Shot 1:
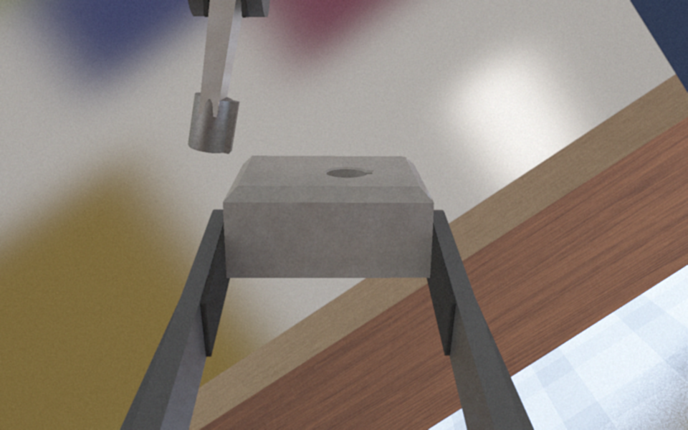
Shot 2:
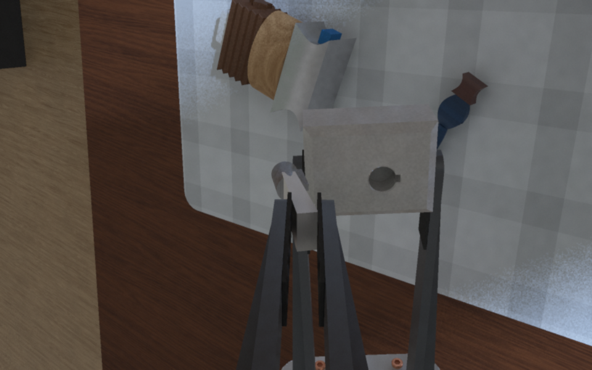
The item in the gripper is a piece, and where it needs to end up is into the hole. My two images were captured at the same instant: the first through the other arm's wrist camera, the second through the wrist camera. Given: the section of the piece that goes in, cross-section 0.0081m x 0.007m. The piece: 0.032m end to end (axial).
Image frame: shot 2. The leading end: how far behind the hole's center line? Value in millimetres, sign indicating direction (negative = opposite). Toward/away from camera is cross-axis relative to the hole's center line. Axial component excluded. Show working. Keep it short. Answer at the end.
Shot 2: leading end at (284,173), hole at (382,179)
Shot 1: leading end at (206,148), hole at (346,172)
Let g be the gap along the axis, d the offset away from shot 2's camera, and s the offset to the right in shot 2
s ≈ -25.9 mm
In shot 2 it looks -8.4 mm out along the axis: 0.45 g + 0.88 d + 0.17 s = -8.4
In shot 1 it looks 4.2 mm out along the axis: 0.97 g - 0.25 d + 0.02 s = 4.2
Solving: g = 3.3 mm, d = -6.2 mm
Answer: -6.2
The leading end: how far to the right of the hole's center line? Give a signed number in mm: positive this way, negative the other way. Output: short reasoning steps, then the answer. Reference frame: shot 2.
Leading end at (284,173), hole at (382,179)
Gap along the axis ≈ 3.3 mm
Pushed straight in, it lands at (284,168)
Its miss has a component of 96.3 px to the left
Scale that way ≈ 3.72 px/mm
Offset = 96.3 / 3.72 = 25.9 mm
Answer: -25.9
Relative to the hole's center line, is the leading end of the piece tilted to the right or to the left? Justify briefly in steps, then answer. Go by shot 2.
Leading end at (284,173)
30 mm back along its center line: (305,227)
If it were straight, that would be at (279,232)
The difference has a component of 26.8 px to the right
At about 4.62 px/mm, that's 26.8 / 4.62 = 5.8 mm
Its tail end leans asin(5.8 / 30) = 11° that way, so its leading end points to the left
Answer: Left
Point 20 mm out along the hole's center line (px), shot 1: (347,60)
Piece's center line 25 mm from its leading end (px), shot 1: (226,12)
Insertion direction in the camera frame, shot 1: [-0.01, 0.95, 0.32]
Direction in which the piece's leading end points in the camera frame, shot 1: [-0.20, 0.94, 0.29]
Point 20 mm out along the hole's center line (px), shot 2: (392,216)
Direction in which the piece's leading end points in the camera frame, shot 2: [-0.18, -0.42, 0.89]
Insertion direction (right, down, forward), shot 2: [0.01, -0.45, 0.89]
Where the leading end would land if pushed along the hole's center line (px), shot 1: (207,165)
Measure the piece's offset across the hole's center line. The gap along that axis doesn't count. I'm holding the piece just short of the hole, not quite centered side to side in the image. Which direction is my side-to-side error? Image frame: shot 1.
Leftward.
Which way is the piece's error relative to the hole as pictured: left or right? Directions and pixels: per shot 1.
Left
